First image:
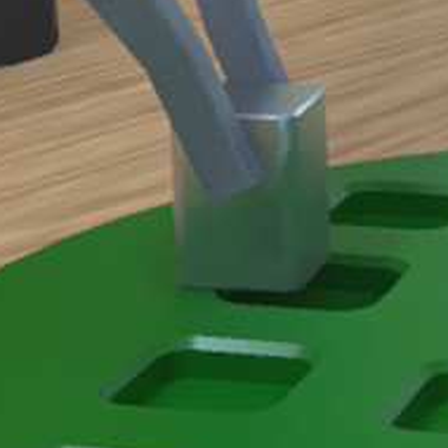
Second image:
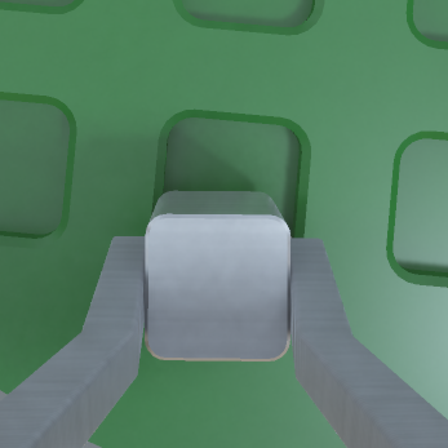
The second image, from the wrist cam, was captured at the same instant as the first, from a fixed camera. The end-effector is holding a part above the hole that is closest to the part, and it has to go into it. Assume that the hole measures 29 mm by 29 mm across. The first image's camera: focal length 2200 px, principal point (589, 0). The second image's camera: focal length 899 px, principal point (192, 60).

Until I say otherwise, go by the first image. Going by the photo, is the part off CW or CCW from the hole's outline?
It's off 5° CCW.
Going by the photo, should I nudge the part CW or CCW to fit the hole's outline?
Nudge it 5° CW.
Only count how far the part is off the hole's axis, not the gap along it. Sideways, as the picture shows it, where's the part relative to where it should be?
Too far left
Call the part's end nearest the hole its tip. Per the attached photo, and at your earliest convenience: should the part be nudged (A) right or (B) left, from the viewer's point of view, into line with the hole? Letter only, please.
A
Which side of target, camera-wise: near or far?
Far.
